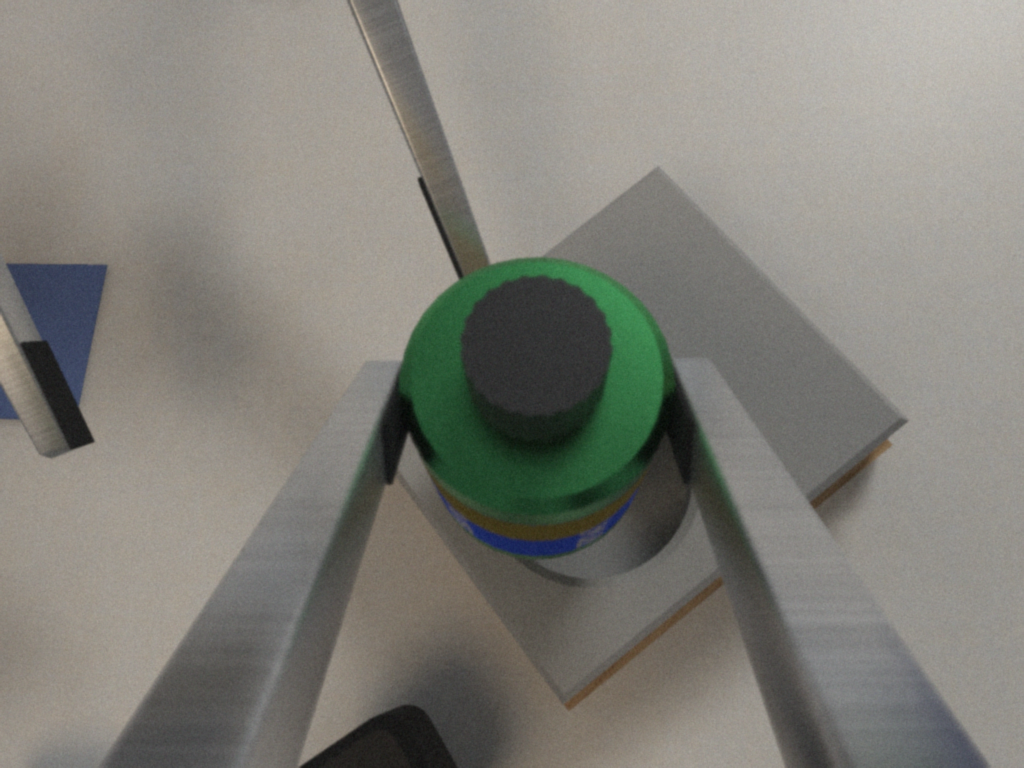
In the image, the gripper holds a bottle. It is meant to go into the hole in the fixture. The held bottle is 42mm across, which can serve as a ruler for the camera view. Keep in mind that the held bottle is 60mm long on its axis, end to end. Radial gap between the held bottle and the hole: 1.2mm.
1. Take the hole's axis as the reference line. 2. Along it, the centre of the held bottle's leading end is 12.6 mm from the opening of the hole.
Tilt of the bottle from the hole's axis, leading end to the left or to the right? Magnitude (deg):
6° left
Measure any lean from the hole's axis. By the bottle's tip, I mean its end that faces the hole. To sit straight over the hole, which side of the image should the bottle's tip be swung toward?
Right
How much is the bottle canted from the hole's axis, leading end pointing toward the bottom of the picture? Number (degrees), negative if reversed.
5
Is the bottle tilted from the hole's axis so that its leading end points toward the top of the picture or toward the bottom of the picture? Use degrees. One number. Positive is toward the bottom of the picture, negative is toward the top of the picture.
5
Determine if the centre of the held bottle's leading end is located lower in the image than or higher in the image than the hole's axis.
higher
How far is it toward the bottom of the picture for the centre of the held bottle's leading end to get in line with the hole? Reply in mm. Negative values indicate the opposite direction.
1.5
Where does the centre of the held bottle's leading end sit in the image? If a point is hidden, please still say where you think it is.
(536, 457)
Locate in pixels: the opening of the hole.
(588, 473)
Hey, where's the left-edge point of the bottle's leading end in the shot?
(444, 456)
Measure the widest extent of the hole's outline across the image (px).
205
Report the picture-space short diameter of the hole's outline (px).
202
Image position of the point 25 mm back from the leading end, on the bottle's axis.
(536, 419)
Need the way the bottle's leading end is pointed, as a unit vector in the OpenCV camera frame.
[0.03, 0.34, 0.94]
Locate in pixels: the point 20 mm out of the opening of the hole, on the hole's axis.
(584, 456)
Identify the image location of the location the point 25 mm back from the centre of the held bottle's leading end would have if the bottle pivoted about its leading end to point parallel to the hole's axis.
(522, 431)
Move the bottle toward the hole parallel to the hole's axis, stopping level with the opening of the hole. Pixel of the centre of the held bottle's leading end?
(542, 467)
